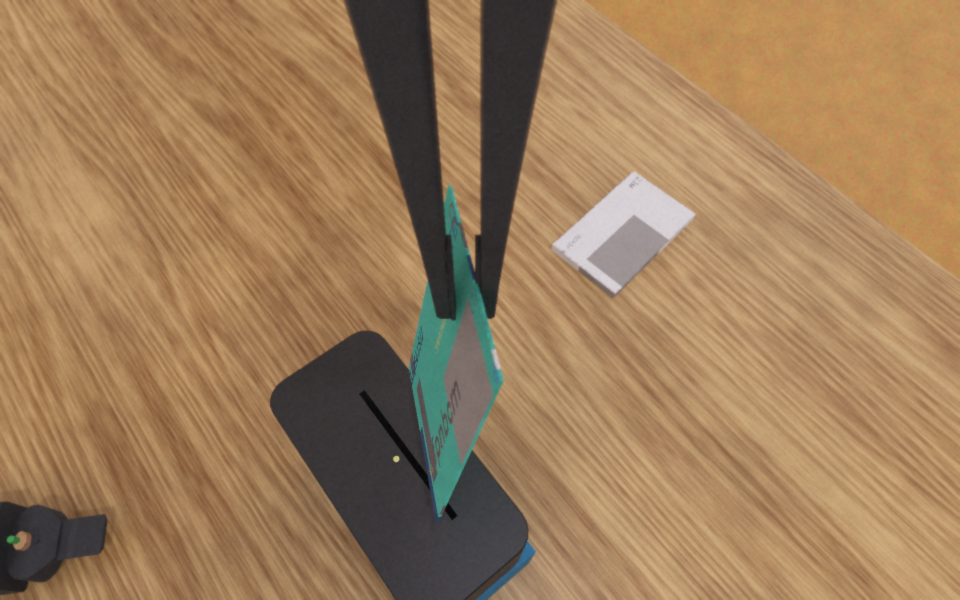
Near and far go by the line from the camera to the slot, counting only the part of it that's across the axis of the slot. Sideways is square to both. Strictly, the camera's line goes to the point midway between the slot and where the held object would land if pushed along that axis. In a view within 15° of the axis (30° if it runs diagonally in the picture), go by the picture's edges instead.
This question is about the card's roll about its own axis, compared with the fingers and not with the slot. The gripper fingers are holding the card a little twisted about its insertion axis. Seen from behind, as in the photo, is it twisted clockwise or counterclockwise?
Counterclockwise
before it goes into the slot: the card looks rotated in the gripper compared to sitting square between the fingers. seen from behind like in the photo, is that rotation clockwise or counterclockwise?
counterclockwise
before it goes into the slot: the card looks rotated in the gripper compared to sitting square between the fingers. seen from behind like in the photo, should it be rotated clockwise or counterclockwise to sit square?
clockwise
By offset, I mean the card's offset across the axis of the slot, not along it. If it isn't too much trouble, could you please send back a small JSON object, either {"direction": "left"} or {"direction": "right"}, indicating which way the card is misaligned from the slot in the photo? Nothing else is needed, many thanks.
{"direction": "right"}
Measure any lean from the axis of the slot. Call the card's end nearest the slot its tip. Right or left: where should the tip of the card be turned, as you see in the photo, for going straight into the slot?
right
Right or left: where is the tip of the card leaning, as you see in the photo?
left
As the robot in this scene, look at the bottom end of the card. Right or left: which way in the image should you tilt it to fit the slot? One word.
right
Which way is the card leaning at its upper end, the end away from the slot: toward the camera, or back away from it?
Back away from it
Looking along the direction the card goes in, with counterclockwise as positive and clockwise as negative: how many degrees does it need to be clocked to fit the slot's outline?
27°
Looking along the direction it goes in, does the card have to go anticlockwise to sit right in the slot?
Yes
